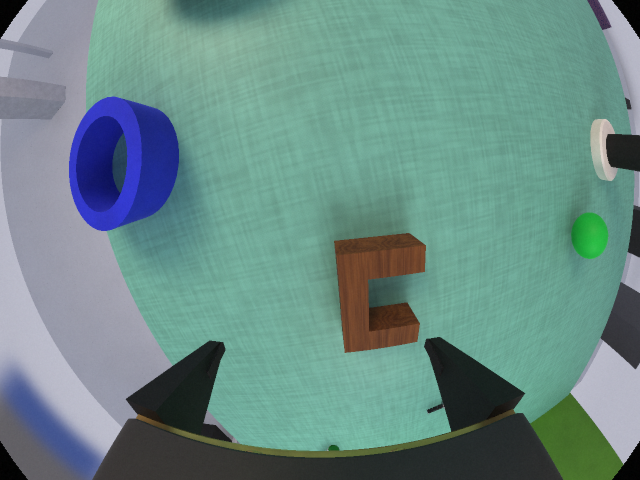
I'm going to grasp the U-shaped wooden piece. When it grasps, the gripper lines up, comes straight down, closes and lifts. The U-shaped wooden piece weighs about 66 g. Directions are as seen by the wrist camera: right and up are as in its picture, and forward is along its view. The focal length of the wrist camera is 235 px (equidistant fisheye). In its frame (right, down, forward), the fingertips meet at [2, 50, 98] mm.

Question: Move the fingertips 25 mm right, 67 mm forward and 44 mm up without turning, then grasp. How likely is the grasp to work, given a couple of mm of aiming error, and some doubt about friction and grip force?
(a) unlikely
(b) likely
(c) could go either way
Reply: c
